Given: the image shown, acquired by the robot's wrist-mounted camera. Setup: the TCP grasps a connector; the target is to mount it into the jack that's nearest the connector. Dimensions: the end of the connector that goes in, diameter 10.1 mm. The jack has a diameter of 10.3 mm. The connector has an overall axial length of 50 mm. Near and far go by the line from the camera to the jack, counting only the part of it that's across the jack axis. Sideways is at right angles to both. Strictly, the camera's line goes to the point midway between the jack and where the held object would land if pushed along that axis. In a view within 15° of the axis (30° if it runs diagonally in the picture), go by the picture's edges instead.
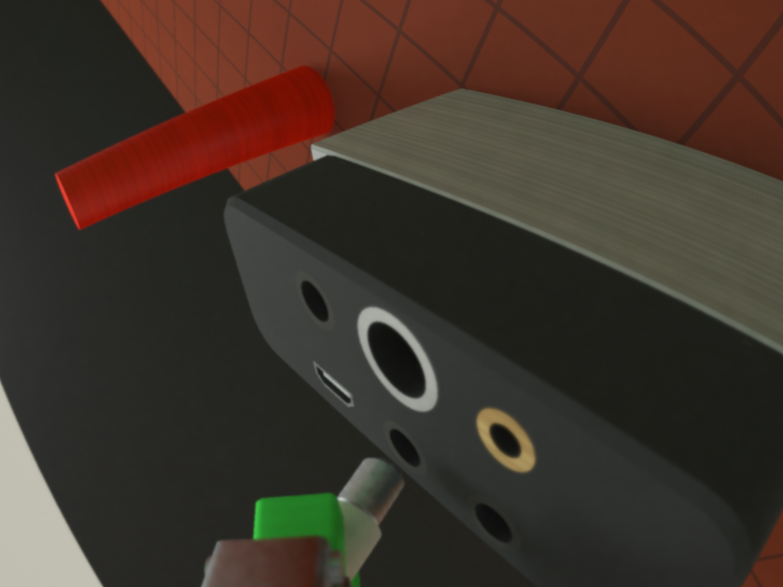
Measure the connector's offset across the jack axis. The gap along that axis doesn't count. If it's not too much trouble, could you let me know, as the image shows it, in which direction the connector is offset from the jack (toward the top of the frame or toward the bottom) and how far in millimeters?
Toward the bottom of the frame, 1 mm
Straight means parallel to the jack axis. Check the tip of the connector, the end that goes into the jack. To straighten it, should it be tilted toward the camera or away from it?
Toward the camera
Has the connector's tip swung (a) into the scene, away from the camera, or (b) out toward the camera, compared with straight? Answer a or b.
a
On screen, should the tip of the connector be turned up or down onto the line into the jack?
down
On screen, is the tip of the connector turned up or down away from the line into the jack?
up
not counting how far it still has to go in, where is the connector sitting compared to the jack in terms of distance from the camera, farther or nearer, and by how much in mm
nearer, 2 mm
